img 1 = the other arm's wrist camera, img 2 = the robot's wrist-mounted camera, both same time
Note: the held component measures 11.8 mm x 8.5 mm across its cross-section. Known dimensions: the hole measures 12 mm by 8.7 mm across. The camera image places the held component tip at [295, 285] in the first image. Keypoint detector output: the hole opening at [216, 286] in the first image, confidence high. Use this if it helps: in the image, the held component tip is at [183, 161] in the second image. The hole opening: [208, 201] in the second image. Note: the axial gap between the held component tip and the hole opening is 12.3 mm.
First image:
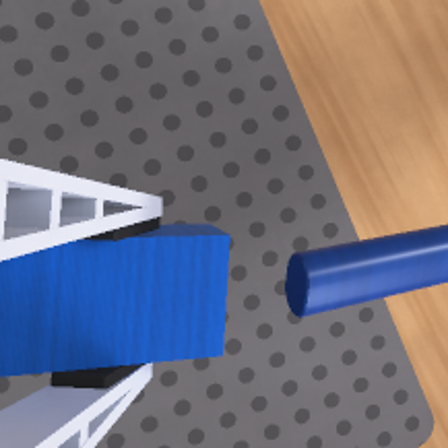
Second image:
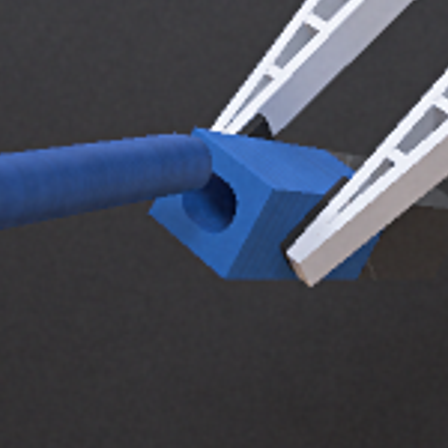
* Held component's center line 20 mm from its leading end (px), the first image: [392, 264]
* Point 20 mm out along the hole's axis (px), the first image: [325, 280]
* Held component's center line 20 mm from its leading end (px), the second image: [96, 175]
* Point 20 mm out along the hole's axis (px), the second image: [127, 193]
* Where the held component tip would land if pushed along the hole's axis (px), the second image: [230, 168]
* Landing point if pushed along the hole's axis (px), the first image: [224, 289]
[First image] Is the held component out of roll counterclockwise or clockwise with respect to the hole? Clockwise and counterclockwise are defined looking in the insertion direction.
Counterclockwise
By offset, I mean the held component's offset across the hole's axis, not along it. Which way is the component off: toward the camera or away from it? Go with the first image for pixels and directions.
Toward the camera, 6.5 mm.
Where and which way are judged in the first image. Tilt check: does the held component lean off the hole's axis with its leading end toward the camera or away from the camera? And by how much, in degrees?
6.6° toward
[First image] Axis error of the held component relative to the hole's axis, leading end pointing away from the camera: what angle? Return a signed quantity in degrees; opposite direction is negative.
-6.6
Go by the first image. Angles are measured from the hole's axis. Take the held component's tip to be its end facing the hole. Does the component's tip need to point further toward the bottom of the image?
No
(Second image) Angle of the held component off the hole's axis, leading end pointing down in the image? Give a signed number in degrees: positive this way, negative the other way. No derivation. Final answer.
-10.0
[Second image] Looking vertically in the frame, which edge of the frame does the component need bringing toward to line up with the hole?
The bottom edge
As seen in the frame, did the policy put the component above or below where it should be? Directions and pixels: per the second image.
Above
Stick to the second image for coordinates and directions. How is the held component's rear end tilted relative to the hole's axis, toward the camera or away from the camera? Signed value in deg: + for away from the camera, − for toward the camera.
-2.5
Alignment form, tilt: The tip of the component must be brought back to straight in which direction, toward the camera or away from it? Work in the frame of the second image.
The tip must be brought back 2.5° toward the camera.
